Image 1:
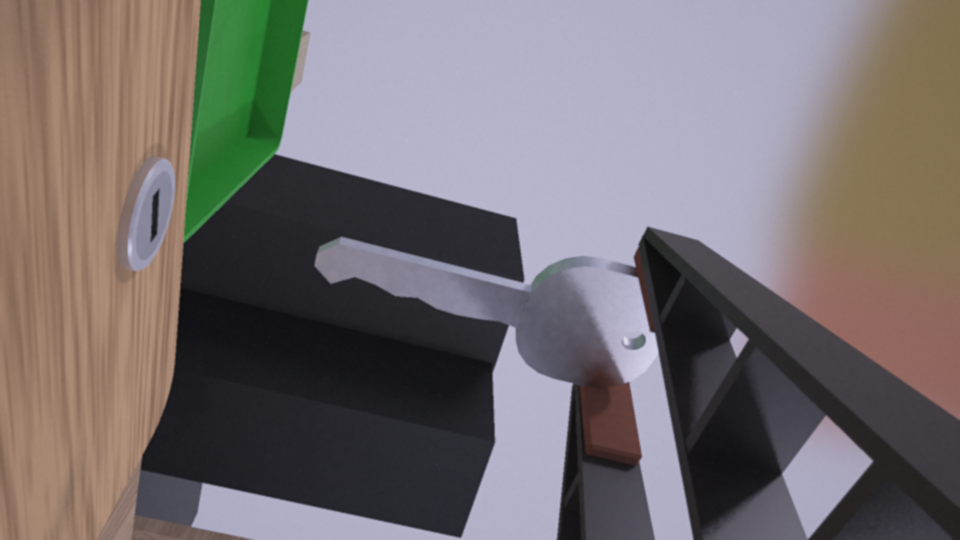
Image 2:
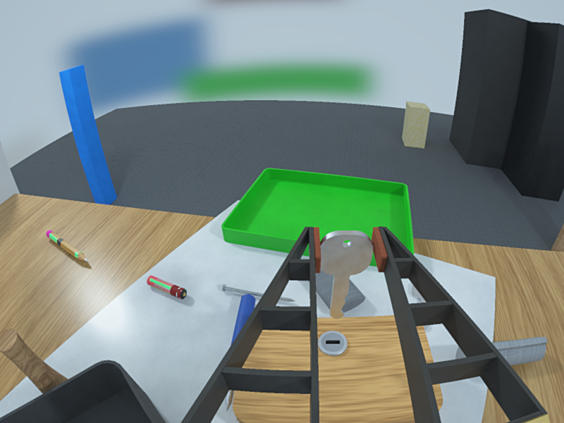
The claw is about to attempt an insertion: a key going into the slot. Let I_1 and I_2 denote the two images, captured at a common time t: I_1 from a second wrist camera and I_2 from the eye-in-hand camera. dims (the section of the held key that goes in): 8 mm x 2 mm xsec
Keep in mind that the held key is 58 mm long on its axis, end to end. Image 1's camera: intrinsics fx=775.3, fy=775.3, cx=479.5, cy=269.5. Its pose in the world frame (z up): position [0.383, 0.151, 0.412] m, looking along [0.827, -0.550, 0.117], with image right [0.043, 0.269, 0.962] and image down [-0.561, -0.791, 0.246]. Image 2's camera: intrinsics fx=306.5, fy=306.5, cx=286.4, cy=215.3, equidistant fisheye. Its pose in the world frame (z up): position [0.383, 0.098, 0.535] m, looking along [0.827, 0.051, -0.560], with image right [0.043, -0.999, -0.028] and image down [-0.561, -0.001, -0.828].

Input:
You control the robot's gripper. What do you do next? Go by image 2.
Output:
It's lined up and straight, so push it straight in.
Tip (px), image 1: (317, 256)
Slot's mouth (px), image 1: (154, 215)
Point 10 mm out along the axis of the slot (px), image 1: (220, 232)
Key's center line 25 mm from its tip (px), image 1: (470, 294)
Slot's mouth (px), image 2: (332, 342)
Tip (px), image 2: (336, 317)
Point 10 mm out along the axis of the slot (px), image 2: (334, 333)
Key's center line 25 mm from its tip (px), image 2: (341, 286)
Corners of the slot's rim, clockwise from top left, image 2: (325, 340), (339, 340), (340, 343), (325, 344)
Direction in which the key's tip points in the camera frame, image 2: [0.03, 0.83, 0.56]
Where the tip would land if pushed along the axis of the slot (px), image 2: (332, 342)
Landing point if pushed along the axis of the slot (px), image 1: (154, 215)
